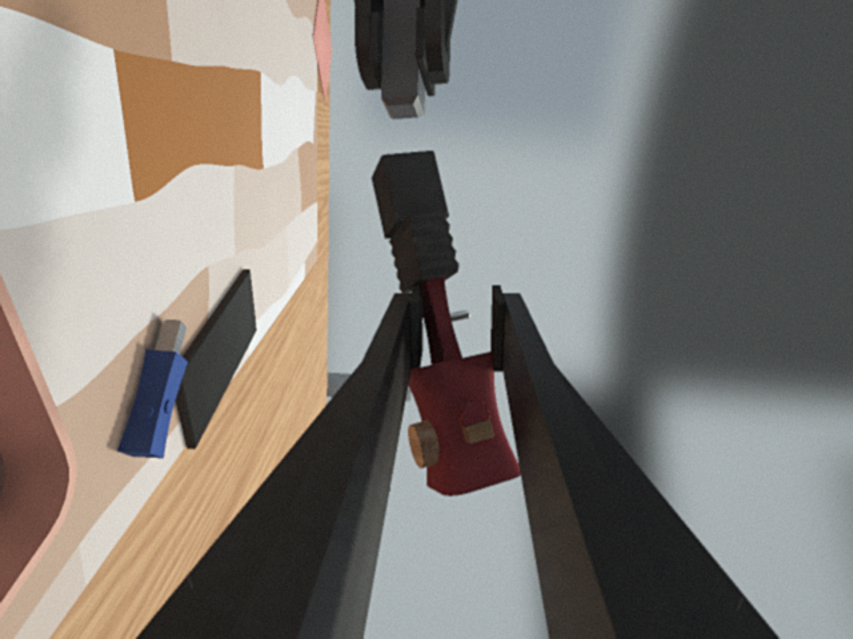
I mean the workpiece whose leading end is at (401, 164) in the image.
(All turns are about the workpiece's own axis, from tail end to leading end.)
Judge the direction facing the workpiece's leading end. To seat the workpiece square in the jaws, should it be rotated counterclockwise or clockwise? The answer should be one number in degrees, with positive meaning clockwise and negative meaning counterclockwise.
20.8
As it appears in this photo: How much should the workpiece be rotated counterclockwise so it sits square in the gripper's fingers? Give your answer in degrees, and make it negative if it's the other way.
20.8
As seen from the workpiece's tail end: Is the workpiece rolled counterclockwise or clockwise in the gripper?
Clockwise
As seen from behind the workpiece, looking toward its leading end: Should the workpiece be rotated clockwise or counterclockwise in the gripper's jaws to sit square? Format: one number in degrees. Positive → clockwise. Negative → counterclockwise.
-20.8
